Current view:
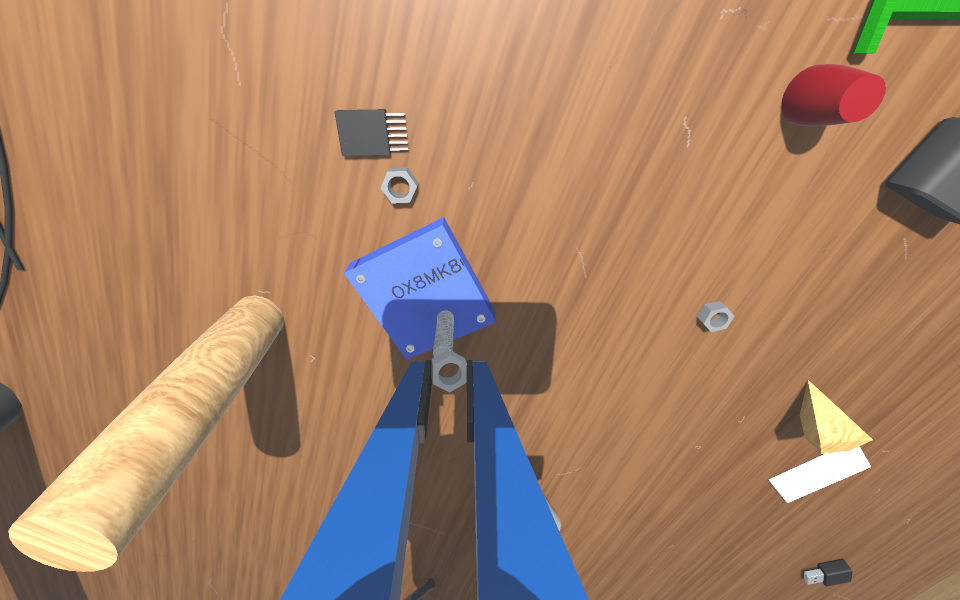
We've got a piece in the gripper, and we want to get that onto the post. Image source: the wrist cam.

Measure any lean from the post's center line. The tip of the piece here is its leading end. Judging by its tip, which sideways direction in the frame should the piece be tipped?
Right
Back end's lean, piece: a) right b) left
a
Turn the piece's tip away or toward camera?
toward
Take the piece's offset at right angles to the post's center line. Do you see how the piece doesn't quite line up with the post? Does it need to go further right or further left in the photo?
It needs to go further left.
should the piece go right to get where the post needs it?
no
